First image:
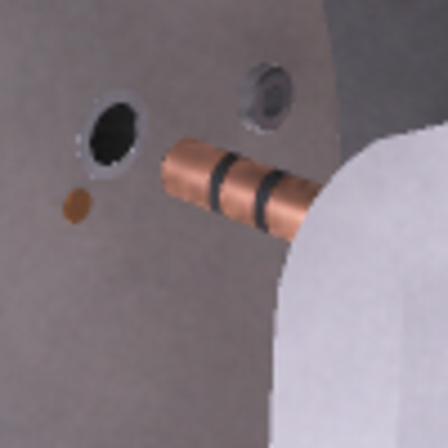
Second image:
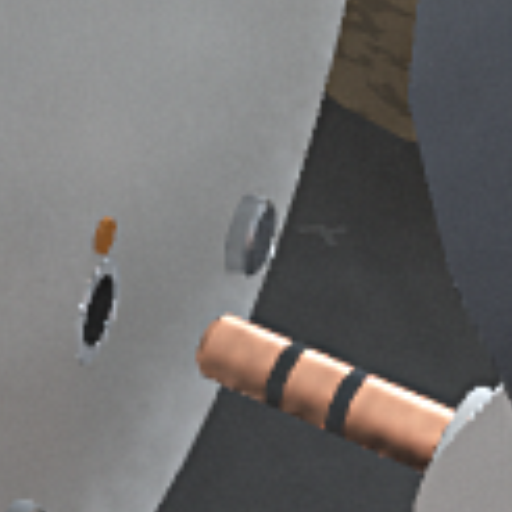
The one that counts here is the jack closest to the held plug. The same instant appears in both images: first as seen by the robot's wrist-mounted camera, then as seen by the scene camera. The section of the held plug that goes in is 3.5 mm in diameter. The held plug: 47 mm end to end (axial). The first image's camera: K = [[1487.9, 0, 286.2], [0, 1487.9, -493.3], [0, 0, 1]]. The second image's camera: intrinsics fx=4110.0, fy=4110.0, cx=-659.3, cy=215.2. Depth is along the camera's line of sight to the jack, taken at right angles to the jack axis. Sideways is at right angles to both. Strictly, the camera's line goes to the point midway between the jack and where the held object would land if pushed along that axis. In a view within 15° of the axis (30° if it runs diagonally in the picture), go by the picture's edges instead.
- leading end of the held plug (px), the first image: [174, 163]
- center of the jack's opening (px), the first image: [113, 134]
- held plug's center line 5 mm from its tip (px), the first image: [235, 186]
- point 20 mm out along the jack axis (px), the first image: [332, 244]
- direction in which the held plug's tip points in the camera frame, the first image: [-0.80, -0.02, 0.60]
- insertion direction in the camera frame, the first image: [-0.70, -0.01, 0.71]
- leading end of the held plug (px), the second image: [208, 341]
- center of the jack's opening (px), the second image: [98, 310]
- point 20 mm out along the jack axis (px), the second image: [469, 411]
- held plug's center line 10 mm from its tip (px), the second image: [383, 417]
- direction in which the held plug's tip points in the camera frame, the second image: [-0.78, -0.37, 0.50]
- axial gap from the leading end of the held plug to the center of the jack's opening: 6.1 mm
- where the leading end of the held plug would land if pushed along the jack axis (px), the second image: [97, 311]
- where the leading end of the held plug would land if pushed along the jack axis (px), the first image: [114, 133]

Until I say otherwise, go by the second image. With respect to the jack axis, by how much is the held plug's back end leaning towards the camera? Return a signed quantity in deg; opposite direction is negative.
2

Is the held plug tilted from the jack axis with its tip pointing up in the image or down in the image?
up

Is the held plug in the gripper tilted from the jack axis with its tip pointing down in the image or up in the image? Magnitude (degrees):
up, 8°
